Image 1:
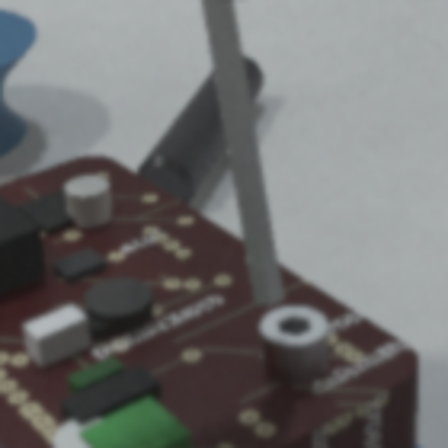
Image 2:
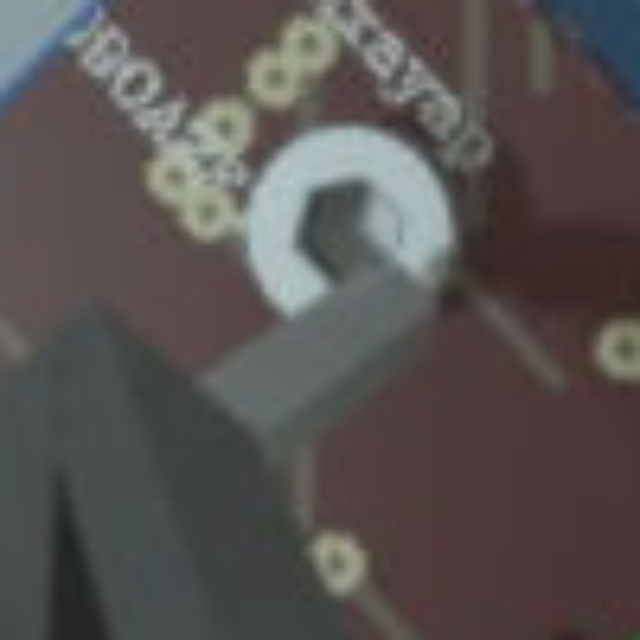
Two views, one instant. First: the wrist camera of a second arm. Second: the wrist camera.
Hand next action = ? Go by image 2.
Tilt the gripped part's back end 9.7 degrees to the right and 8.2 degrees toward the top of the picture, pivoting on its tip. Move the gripped part 1.9 mm to the left and 2.3 mm toward the top of the picture. Then push it straight in.
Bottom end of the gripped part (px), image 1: (269, 300)
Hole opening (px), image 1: (294, 325)
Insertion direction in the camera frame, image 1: [0.05, 0.89, 0.45]
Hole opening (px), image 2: (348, 232)
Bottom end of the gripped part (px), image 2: (391, 311)
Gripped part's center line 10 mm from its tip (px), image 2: (301, 377)
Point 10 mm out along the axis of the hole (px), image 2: (310, 245)
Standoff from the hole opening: 4.3 mm
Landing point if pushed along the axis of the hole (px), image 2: (405, 304)
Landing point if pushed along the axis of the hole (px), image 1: (270, 335)
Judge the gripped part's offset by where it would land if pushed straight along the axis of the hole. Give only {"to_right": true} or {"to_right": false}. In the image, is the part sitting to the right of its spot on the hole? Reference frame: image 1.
{"to_right": false}
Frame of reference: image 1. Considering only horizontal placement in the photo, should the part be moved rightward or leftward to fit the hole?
It should be moved rightward.
